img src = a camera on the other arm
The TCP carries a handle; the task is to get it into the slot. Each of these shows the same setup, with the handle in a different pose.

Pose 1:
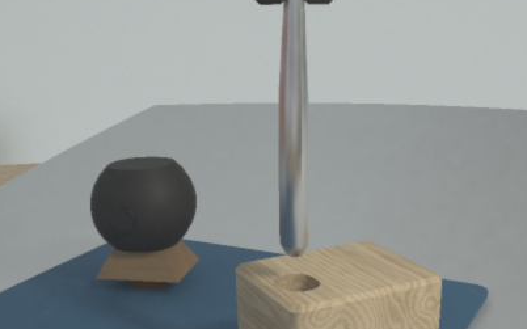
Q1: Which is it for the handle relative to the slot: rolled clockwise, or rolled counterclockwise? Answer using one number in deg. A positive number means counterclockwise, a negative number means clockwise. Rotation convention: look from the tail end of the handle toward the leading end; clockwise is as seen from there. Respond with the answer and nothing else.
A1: 0

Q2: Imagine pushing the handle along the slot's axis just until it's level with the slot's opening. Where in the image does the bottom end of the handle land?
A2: [294, 280]

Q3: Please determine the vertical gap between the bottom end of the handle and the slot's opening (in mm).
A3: 10.6

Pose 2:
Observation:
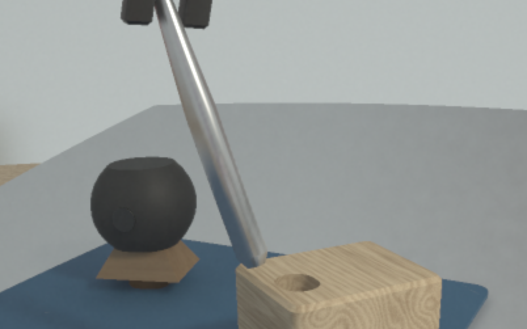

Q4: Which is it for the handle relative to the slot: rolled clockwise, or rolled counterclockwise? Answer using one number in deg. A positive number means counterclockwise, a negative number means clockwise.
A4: 25

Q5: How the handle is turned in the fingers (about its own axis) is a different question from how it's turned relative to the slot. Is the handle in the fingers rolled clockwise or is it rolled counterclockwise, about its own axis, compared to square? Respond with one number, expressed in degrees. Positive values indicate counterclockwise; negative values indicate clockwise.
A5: 21

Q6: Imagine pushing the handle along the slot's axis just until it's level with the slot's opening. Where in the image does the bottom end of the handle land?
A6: [257, 291]

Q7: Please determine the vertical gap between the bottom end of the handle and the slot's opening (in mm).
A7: 9.9

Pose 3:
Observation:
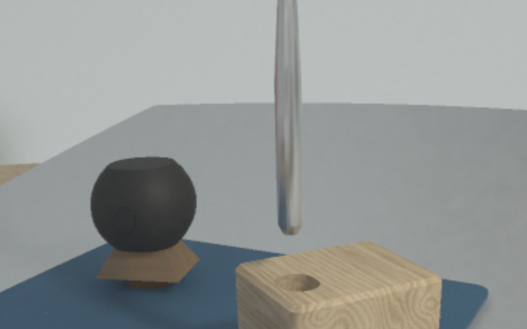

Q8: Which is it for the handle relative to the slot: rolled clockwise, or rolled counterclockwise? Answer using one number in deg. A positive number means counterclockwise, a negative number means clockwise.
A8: -42

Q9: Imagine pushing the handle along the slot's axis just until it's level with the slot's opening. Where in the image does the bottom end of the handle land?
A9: [291, 272]

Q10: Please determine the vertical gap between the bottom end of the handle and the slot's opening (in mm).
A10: 15.8

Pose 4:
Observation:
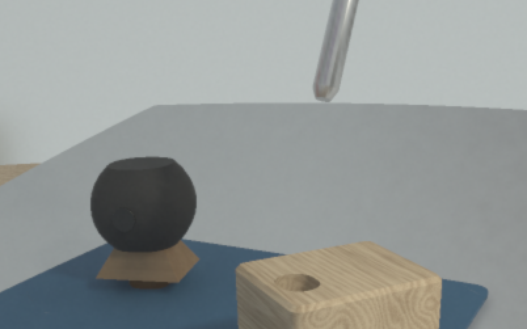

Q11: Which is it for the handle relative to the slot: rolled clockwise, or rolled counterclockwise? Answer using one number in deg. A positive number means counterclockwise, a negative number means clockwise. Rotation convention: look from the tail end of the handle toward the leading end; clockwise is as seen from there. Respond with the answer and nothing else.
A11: -19

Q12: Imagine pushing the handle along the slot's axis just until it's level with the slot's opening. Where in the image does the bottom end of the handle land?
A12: [322, 271]

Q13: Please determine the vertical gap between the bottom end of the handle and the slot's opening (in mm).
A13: 65.9

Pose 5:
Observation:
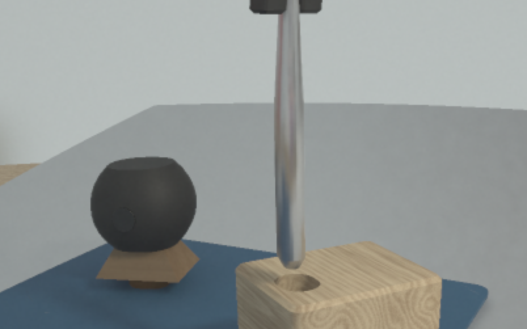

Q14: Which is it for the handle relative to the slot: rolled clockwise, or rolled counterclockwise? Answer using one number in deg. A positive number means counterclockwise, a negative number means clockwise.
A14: -4

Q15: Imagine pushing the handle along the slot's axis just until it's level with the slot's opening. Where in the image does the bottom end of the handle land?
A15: [291, 285]

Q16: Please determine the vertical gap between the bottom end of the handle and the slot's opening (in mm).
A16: 7.4

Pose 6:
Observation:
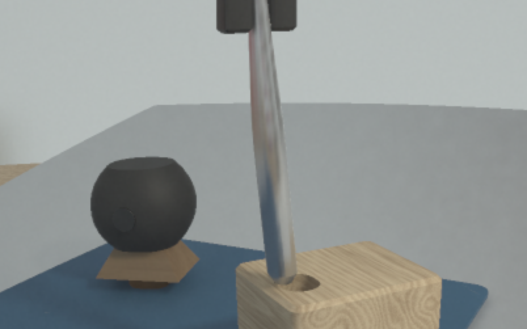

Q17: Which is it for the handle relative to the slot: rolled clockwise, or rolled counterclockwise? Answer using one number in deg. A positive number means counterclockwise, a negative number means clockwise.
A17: 13

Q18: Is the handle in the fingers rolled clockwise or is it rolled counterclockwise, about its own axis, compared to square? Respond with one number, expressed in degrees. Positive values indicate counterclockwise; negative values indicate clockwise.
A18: 13

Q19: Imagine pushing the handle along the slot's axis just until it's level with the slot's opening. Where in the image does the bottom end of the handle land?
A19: [283, 285]

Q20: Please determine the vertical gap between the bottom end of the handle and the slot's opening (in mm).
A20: 1.6

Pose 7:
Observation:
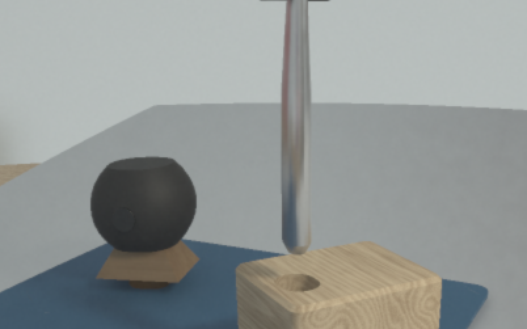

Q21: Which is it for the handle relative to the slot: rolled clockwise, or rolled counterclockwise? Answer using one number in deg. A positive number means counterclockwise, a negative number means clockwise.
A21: 0

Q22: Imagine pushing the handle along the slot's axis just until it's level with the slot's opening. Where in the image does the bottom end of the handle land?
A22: [297, 282]

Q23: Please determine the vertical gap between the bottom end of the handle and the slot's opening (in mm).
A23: 11.9

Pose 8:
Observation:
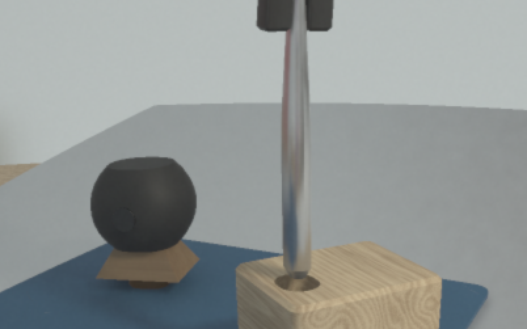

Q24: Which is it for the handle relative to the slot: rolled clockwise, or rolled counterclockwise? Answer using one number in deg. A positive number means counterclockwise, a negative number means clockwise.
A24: 0

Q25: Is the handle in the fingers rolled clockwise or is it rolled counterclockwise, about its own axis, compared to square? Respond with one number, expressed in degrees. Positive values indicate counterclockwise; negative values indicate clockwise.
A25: 0

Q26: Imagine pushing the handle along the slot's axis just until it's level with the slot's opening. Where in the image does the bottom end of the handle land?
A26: [297, 279]

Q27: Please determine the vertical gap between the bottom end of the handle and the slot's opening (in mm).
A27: 1.5
